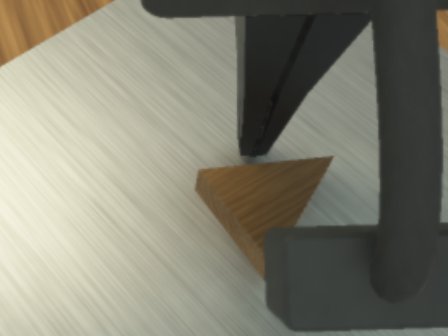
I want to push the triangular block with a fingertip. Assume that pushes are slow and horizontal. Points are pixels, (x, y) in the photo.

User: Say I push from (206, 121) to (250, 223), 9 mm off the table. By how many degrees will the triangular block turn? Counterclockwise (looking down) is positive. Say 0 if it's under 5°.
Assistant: 37
